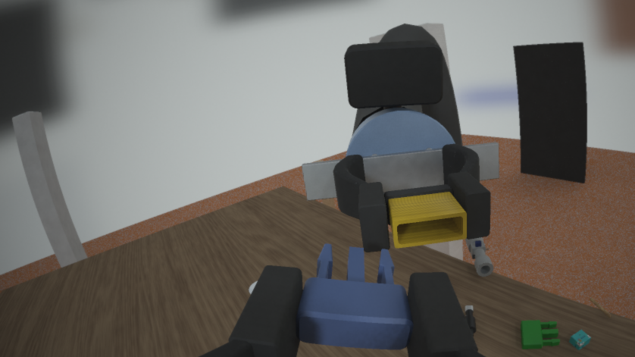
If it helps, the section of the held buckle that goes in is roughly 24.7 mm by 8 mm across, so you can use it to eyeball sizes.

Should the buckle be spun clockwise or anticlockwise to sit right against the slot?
anticlockwise

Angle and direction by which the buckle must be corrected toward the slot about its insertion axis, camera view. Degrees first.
13° counterclockwise

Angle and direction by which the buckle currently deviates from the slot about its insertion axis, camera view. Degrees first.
13° clockwise

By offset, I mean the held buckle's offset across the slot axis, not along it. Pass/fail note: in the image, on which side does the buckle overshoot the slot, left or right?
Left

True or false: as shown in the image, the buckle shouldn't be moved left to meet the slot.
True

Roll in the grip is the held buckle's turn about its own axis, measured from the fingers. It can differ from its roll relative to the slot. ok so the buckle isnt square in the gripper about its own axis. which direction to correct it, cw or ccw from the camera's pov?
ccw

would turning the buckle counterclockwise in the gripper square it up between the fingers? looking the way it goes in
yes

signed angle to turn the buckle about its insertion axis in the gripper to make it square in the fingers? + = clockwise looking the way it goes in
-4°
